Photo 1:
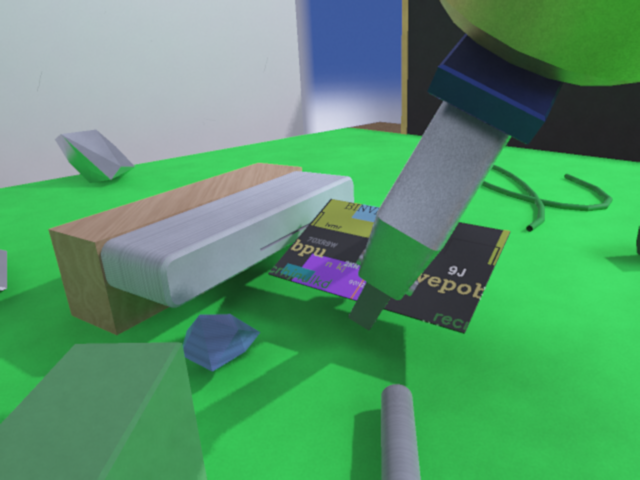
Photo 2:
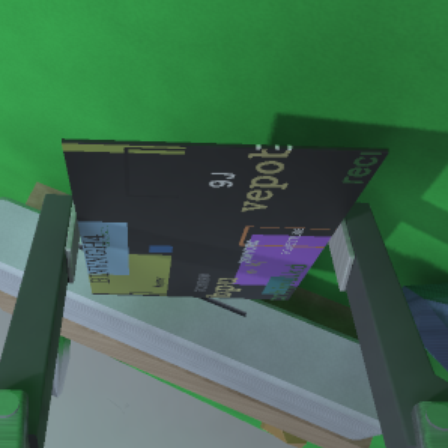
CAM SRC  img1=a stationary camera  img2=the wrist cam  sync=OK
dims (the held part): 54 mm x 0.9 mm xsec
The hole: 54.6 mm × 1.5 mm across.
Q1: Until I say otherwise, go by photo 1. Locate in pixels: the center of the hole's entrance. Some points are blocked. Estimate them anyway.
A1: (296, 231)
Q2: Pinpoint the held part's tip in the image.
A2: (301, 234)
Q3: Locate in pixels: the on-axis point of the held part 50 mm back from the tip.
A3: (400, 257)
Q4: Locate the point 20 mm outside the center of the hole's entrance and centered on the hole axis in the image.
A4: (330, 237)
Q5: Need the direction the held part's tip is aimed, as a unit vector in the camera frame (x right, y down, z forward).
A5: [-0.83, -0.20, 0.52]
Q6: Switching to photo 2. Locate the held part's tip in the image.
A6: (190, 295)
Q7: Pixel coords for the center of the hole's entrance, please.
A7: (159, 279)
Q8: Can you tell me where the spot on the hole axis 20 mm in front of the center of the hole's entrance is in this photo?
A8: (160, 258)
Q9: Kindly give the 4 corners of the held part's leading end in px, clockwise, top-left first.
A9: (97, 291), (282, 297), (283, 300), (97, 294)
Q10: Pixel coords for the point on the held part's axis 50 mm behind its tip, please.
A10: (206, 227)
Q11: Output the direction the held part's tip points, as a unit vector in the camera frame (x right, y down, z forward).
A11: [-0.01, 0.33, 0.94]
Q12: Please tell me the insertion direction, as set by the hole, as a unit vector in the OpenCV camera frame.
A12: [0.01, 0.30, 0.95]
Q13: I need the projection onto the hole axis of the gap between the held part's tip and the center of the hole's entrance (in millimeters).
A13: 11.3 mm
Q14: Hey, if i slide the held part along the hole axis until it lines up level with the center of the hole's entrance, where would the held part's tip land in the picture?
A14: (188, 305)
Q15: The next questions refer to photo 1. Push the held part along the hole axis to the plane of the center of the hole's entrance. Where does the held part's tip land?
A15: (282, 230)
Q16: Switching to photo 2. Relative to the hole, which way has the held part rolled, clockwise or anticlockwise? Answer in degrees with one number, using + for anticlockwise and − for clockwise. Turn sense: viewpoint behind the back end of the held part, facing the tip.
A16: 22
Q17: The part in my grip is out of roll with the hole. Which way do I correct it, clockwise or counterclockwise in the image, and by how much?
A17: Clockwise, by 22°.
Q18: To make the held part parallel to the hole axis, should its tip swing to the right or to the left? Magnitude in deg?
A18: Right, 1°
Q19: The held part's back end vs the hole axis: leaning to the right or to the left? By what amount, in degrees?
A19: Right, 1°
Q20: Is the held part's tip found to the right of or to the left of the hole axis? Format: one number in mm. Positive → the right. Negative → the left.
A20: 9.3
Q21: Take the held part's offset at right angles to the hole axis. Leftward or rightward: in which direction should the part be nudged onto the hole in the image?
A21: Leftward
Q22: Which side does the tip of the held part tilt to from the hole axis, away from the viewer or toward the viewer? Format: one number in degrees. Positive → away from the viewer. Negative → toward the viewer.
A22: -2
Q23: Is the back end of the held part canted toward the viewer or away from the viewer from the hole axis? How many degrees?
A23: Away, 2°
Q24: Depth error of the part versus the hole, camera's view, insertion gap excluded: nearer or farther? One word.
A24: nearer
